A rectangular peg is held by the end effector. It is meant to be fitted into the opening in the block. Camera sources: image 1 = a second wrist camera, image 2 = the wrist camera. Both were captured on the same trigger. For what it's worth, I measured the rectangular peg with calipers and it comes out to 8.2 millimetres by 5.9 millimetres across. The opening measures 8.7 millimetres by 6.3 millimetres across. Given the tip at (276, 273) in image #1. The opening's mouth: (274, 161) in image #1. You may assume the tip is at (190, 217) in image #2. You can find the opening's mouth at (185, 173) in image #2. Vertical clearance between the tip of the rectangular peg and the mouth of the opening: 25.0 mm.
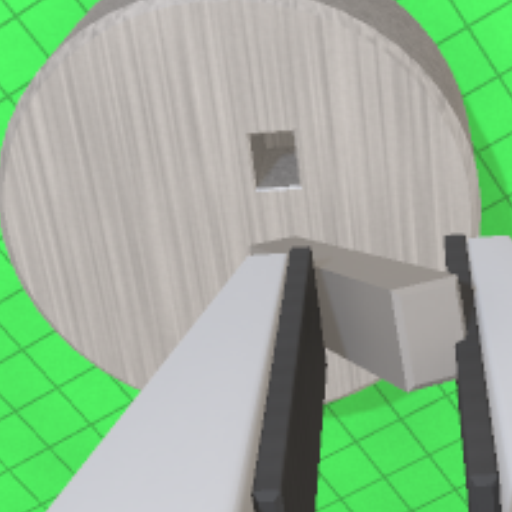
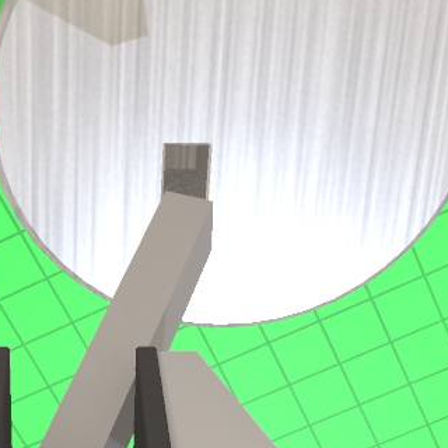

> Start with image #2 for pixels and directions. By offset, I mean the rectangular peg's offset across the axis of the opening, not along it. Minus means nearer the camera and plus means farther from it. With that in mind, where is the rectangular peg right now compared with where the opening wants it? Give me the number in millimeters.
-3.9 mm
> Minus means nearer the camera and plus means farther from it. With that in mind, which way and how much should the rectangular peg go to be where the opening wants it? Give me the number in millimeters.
+3.9 mm
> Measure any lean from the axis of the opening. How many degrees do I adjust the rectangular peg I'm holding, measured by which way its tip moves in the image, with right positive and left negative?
-28°
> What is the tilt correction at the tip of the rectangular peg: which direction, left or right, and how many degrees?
Left, 28°
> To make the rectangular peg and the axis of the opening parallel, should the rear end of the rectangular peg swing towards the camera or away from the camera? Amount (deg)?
16 degrees towards
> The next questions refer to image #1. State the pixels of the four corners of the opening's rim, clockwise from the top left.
(248, 135), (292, 132), (299, 186), (256, 189)
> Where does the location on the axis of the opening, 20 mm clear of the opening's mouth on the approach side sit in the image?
(259, 230)
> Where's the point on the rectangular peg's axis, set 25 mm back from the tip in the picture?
(338, 297)
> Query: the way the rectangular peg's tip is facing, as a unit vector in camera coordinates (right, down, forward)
[-0.34, 0.05, 0.94]
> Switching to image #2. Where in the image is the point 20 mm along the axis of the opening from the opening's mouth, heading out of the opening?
(201, 227)
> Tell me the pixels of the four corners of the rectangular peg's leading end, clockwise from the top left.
(171, 192), (210, 200), (209, 242), (171, 233)
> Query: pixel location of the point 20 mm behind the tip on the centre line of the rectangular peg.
(134, 340)
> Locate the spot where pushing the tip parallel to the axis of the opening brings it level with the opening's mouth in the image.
(172, 151)
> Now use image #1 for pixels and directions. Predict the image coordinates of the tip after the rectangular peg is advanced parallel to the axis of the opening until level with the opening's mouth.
(292, 181)
